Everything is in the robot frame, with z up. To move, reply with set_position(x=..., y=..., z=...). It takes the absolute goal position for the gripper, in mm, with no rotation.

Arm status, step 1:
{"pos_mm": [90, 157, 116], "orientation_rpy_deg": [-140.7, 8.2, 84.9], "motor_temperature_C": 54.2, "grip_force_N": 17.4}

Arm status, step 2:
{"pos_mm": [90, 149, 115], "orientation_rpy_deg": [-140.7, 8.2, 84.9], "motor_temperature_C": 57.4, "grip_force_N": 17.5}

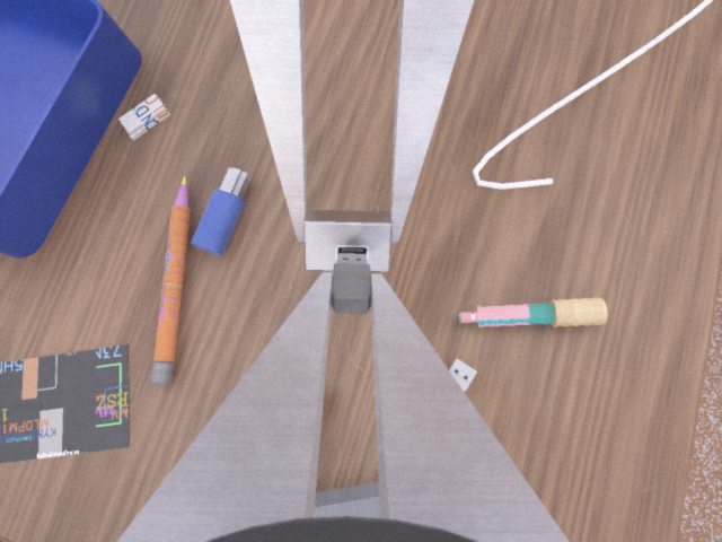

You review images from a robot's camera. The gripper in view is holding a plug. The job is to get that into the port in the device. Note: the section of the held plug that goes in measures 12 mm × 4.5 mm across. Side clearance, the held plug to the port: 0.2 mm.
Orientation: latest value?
[-140.7, 8.2, 84.9]
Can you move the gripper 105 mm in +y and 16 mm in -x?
set_position(x=74, y=254, z=115)
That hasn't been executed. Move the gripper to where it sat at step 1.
set_position(x=90, y=157, z=116)
